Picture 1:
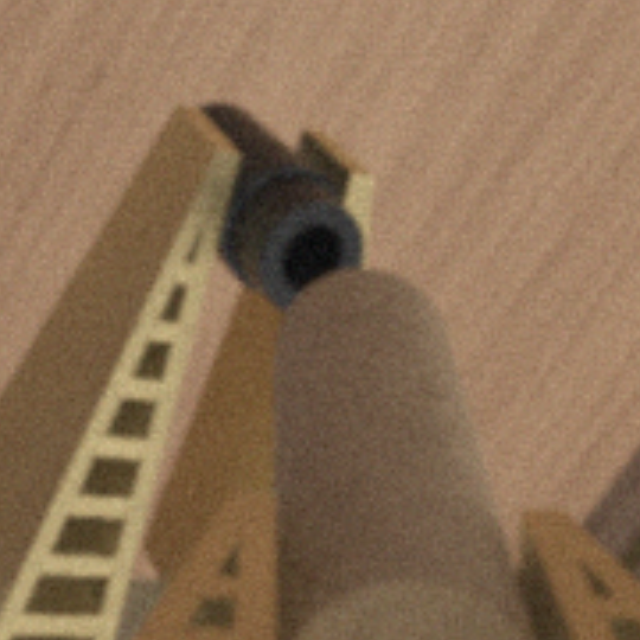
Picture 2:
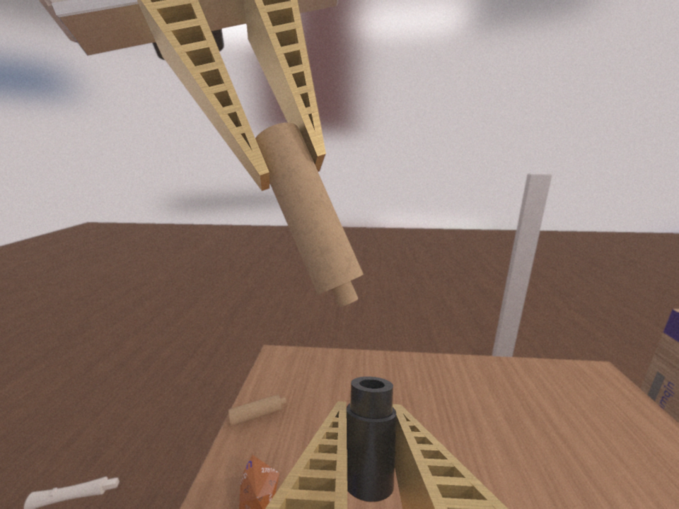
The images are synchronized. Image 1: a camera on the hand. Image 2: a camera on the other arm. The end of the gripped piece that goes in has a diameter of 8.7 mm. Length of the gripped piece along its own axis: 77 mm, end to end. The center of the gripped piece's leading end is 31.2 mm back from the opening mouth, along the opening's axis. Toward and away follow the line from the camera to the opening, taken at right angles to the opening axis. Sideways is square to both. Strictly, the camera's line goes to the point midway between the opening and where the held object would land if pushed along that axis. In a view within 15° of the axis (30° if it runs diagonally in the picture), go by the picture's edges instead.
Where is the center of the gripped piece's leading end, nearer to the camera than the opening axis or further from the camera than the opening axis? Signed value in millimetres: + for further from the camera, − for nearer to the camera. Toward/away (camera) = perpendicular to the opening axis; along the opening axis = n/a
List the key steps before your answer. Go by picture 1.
Picture 1: tip at [359, 330], opening at [313, 258]
Picture 2: tip at [348, 302], opening at [372, 383]
Let g be the gap along the axis, d the offset away from picture 1's camera, and s the offset downward in picture 1
s ≈ 2.3 mm
In picture 1 it looks 9.7 mm out along the axis: 0.59 g + 0.81 d - 0.01 s = 9.7
In picture 2 it looks 30.2 mm out along the axis: 0.94 g - 0.14 d - 0.3 s = 30.2
Solving: g = 31.3 mm, d = -10.8 mm
Final answer: -10.8

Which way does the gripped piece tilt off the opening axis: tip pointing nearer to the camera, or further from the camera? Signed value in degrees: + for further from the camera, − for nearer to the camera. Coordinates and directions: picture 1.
+23
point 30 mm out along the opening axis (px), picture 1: [417, 360]
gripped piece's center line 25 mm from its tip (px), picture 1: [371, 417]
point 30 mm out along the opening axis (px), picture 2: [374, 308]
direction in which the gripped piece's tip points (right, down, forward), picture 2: [0.40, 0.91, -0.06]
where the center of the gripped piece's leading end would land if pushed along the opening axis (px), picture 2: [345, 379]
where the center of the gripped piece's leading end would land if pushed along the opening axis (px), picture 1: [256, 226]

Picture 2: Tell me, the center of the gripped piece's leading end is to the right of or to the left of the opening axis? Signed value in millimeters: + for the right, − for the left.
-10.7
